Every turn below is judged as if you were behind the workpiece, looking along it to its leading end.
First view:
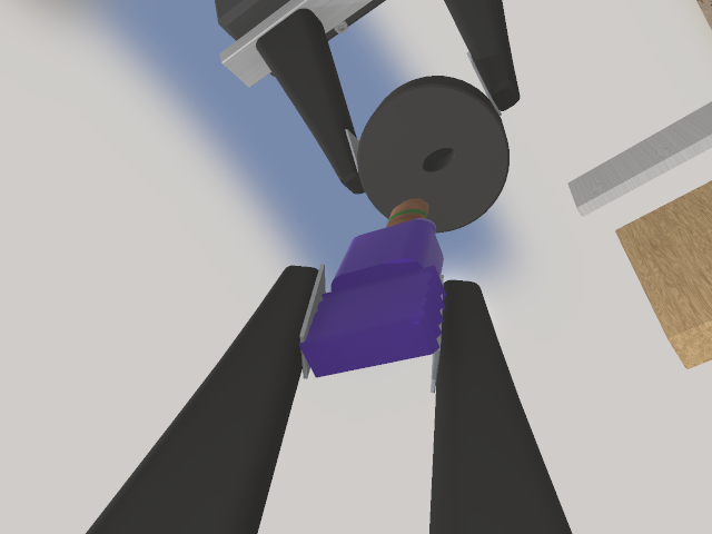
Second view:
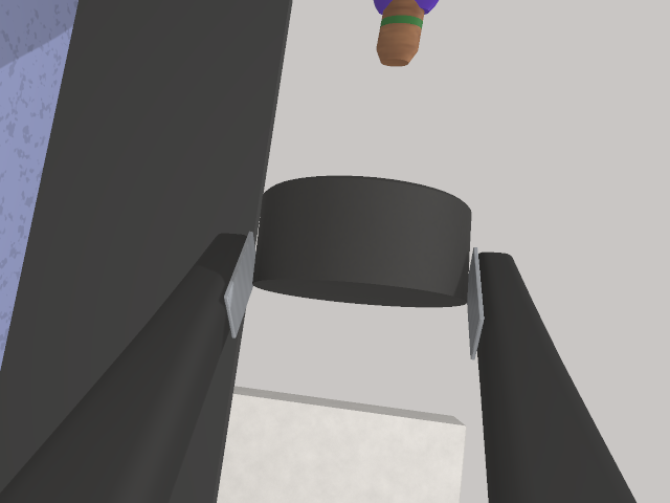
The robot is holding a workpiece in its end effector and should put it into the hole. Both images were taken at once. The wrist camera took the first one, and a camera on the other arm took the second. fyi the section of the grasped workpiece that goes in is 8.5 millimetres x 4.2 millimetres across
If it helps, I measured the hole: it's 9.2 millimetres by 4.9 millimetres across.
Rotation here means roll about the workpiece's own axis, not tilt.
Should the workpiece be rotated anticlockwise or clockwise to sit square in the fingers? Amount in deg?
Clockwise, 24.2 deg
